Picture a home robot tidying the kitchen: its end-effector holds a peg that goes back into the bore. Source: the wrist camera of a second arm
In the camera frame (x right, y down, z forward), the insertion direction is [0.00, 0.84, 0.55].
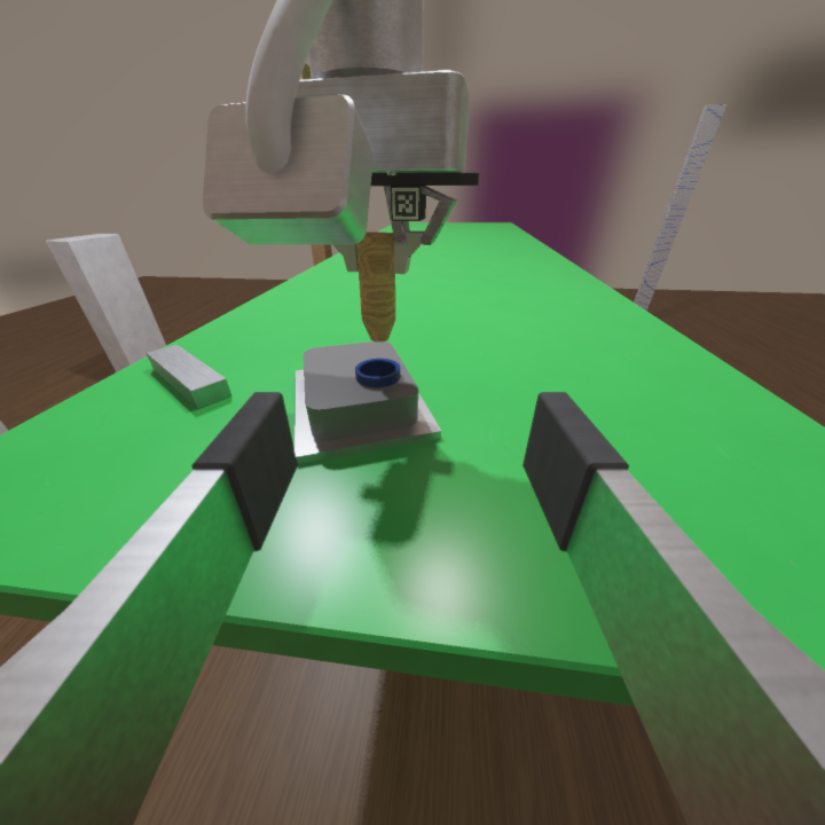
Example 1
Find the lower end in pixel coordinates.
[379, 338]
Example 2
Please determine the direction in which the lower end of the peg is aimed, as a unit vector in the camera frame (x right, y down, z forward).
[-0.01, 0.85, 0.53]
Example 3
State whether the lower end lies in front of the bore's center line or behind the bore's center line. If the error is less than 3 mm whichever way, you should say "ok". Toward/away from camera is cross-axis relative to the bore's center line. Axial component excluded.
behind
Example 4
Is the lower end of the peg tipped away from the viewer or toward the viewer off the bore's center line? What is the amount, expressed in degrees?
toward, 2°
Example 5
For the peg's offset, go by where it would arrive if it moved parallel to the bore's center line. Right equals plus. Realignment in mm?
-2.6 mm
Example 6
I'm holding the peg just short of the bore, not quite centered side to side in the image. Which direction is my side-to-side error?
Rightward.
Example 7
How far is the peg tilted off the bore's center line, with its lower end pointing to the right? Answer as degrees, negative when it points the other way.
-1
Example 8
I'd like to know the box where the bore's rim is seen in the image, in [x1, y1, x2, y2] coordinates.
[359, 360, 395, 376]
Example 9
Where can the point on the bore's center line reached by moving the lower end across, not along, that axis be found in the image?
[376, 342]
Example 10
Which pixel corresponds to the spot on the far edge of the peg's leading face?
[379, 335]
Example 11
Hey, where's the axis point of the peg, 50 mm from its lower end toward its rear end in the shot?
[376, 264]
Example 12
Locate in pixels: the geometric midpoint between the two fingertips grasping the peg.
[378, 271]
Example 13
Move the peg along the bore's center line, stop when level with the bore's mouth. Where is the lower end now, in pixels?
[381, 363]
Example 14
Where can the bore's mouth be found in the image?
[377, 367]
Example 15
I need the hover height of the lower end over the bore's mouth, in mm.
19.7 mm
